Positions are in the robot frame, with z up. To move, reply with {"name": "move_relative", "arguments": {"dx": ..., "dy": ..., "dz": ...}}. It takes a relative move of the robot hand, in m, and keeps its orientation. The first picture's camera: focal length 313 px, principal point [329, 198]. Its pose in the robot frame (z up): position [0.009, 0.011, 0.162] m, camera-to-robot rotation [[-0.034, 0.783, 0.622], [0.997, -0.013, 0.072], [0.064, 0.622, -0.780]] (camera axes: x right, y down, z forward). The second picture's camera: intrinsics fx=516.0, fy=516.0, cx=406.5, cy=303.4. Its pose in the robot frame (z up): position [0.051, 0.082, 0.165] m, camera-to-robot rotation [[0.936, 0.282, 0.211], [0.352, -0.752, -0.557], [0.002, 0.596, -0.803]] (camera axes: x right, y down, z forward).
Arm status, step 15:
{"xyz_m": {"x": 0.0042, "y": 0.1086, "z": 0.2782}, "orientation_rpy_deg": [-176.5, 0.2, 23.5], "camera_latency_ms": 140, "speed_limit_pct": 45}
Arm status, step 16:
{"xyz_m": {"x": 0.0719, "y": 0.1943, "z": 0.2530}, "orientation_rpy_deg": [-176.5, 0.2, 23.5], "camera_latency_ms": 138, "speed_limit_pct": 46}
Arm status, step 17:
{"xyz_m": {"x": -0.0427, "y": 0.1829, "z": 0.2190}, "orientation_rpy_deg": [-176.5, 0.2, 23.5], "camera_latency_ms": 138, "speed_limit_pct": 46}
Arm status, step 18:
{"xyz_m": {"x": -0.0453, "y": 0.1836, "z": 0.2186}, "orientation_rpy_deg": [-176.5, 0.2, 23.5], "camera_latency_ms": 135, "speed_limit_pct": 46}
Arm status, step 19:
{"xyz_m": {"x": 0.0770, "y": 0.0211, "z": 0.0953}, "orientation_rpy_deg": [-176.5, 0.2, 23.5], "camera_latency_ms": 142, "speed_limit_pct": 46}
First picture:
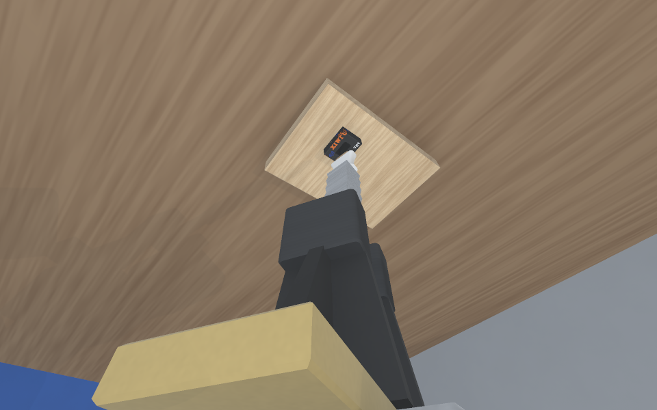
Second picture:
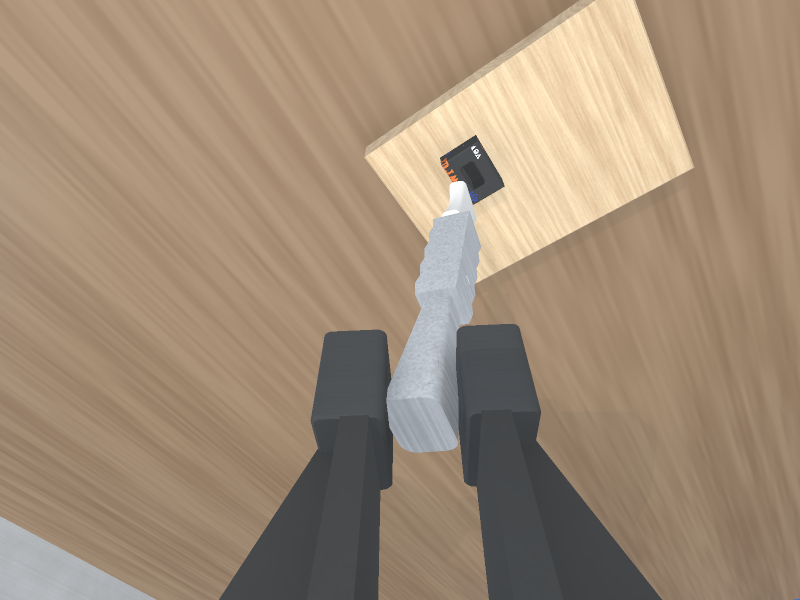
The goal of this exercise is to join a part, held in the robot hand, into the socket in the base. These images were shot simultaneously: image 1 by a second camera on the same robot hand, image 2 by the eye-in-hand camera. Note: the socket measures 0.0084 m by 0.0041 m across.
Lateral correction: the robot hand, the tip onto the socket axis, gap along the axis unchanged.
{"name": "move_relative", "arguments": {"dx": 0.0035, "dy": 0.0011, "dz": 0.0000}}

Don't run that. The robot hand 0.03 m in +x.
{"name": "move_relative", "arguments": {"dx": 0.0300, "dy": 0.0000, "dz": 0.0000}}

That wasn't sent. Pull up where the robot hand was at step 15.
{"x": 0.0042, "y": 0.1086, "z": 0.2782}
